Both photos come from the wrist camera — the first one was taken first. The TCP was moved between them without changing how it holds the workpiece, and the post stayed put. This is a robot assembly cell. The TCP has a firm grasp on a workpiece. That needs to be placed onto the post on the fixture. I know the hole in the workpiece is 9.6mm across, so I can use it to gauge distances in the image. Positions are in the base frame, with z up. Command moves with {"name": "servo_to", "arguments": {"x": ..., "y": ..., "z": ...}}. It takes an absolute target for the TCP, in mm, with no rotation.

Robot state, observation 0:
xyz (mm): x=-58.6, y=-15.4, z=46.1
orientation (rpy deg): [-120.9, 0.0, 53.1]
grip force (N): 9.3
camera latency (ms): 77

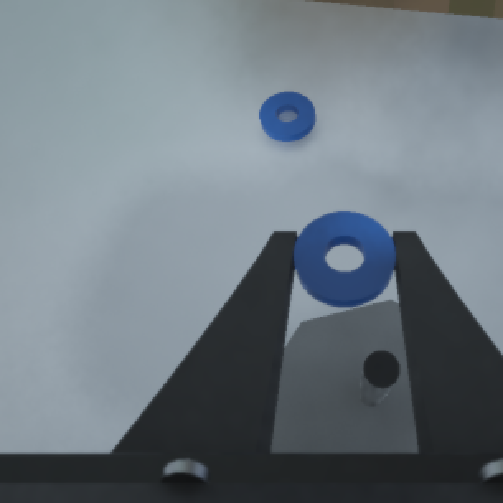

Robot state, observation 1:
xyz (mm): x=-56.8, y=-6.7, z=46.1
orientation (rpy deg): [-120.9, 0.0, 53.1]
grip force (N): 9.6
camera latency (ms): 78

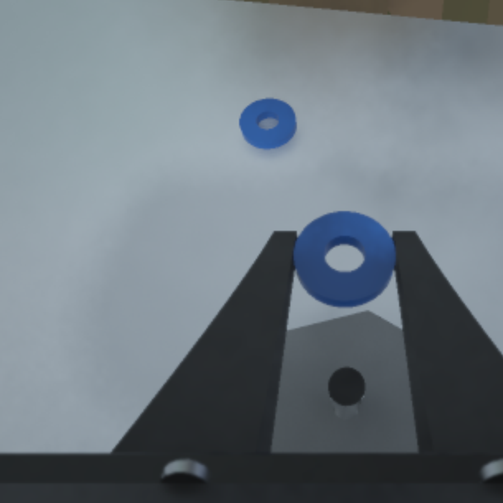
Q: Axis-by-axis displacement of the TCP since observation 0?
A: x=1.8, y=8.7, z=0.0

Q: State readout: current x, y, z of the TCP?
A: x=-56.8, y=-6.7, z=46.1

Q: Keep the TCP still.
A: {"name": "servo_to", "arguments": {"x": -56.8, "y": -6.7, "z": 46.1}}
